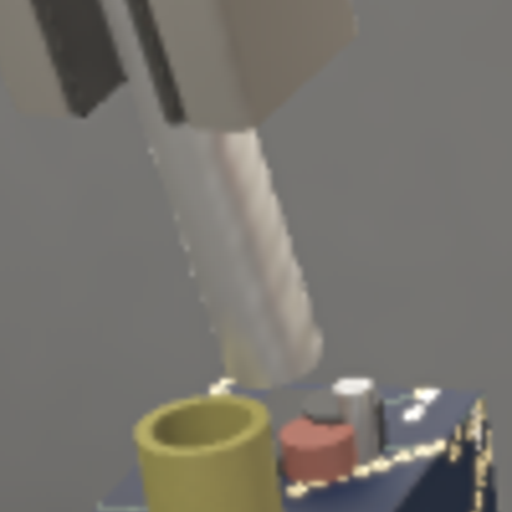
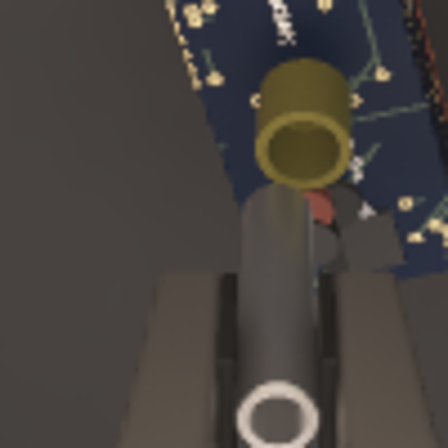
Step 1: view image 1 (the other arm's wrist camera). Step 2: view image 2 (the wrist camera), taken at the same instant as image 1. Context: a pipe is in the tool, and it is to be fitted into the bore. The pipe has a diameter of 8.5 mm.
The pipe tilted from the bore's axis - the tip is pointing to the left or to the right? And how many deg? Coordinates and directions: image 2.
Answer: 1.2° left

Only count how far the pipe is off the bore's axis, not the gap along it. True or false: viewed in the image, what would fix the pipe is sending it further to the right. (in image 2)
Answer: True

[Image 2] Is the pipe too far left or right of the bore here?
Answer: left

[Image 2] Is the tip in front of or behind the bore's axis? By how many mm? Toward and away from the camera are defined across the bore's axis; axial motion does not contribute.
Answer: 7.3 mm behind

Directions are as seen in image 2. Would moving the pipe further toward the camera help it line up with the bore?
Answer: Yes

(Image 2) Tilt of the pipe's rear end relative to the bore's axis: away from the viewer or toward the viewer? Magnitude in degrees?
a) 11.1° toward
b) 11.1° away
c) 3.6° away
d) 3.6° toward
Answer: a
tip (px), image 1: [275, 360]
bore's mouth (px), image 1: [201, 424]
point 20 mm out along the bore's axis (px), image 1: [166, 208]
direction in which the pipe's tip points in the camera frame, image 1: [0.33, 0.79, 0.52]
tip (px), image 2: [277, 215]
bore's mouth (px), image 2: [303, 151]
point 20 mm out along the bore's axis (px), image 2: [301, 255]
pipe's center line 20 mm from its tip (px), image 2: [277, 295]
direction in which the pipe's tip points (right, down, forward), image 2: [0.00, -0.39, 0.92]
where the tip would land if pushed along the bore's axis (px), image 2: [278, 198]
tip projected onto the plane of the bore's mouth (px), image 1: [280, 395]
